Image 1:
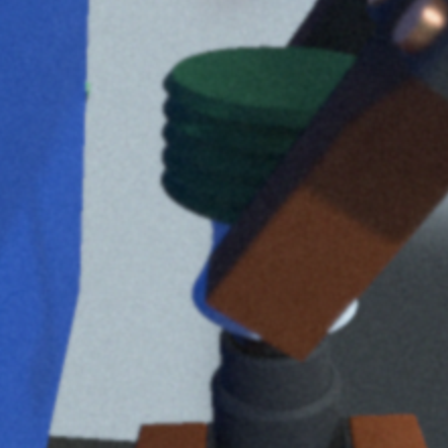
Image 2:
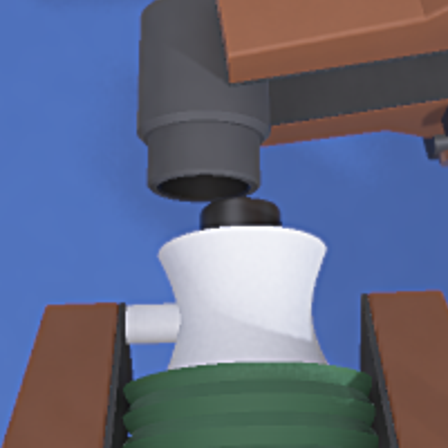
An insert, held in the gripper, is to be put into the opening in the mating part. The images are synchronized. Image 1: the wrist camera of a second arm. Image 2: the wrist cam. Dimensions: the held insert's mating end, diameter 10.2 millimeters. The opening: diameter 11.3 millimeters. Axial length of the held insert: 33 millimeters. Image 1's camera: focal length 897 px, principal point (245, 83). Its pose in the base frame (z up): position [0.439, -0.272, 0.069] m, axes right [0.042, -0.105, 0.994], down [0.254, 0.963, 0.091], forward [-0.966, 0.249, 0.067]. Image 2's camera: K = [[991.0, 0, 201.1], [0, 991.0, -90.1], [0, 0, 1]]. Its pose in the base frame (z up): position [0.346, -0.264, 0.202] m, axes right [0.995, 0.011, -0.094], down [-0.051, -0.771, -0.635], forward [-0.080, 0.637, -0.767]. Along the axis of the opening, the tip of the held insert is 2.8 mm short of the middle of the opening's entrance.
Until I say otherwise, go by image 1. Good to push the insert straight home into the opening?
No. Swing the insert's back end 5° to the left, pivoting on its tip. Shift the insert 4.5 mm away from the viewer. Then slide it straight in.

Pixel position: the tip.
(271, 331)

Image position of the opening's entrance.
(273, 333)

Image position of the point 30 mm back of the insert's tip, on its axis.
(284, 102)

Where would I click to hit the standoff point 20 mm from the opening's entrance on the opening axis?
(267, 189)

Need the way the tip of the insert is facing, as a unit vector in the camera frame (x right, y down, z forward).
[-0.04, 0.96, 0.28]

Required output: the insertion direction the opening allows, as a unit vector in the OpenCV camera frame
[0.05, 0.97, 0.26]

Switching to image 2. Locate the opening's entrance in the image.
(203, 188)

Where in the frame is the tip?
(240, 211)

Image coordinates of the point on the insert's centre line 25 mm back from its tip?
(250, 435)

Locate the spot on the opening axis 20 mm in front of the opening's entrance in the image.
(204, 361)

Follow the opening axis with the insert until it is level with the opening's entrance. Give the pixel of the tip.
(239, 188)

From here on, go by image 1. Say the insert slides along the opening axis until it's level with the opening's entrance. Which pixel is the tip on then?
(272, 352)
